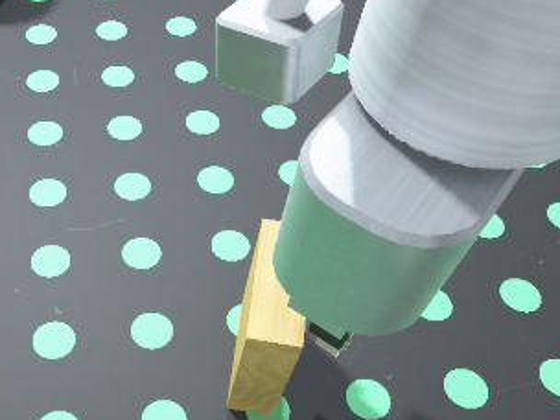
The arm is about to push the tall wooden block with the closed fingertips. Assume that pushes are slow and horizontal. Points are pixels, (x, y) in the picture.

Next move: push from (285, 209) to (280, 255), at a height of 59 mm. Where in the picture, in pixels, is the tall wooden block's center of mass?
(267, 322)

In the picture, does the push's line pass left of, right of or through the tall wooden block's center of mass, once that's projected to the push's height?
Through it

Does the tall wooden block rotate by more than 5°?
No
